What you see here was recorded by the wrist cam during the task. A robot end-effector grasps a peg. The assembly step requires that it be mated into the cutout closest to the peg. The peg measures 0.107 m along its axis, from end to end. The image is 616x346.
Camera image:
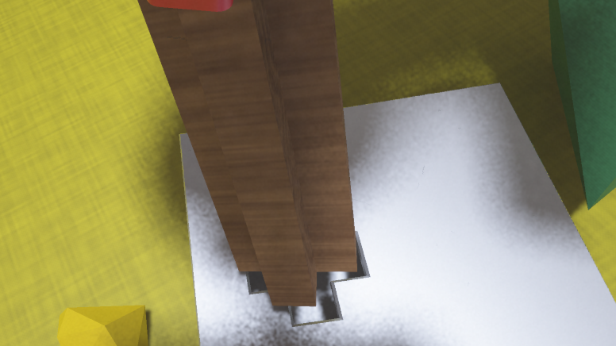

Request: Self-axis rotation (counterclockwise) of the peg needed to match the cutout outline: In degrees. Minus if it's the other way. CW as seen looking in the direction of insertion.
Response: 13
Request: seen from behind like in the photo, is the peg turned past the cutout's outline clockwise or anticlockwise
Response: clockwise
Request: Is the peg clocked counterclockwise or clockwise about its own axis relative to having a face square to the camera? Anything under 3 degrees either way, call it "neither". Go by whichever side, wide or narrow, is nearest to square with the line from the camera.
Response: clockwise
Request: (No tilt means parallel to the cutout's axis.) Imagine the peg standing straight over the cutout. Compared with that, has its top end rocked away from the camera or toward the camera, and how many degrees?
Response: Away from the camera, 17 degrees.
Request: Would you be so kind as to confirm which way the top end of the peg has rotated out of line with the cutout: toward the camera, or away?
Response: Away
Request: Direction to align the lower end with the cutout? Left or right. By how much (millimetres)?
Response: right, 2.0 mm
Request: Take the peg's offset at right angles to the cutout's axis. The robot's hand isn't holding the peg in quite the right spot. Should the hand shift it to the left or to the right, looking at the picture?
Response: It should shift it to the right.
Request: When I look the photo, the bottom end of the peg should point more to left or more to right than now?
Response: left
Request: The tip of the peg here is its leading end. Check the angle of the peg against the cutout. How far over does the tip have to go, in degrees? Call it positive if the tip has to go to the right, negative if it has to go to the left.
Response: -13°
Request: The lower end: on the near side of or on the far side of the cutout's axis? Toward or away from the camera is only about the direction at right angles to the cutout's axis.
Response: near side
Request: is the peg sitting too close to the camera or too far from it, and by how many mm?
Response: too close to the camera, 0.7 mm
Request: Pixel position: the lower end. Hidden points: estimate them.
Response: [296, 254]
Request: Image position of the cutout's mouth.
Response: [304, 262]
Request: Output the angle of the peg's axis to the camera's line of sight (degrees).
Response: 37 degrees
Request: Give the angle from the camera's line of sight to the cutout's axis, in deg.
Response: 17 degrees
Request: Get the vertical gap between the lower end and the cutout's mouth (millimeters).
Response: 6.9 mm
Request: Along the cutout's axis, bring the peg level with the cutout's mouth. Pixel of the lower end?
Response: [295, 263]
